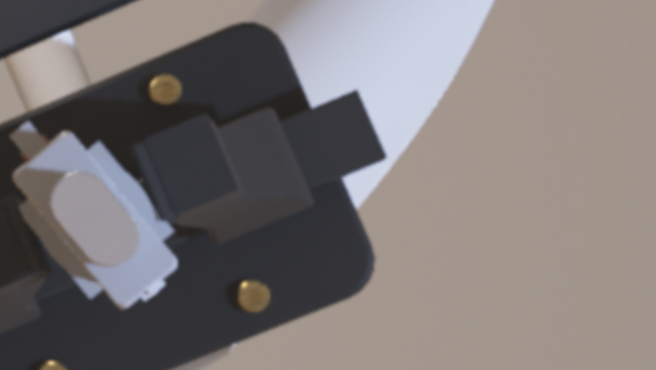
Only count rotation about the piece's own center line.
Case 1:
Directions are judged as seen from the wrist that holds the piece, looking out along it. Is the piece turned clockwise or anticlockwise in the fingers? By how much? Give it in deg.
16.8 degrees clockwise
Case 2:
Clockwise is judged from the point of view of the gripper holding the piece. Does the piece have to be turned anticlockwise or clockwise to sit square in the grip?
anticlockwise
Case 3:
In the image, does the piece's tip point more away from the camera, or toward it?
toward
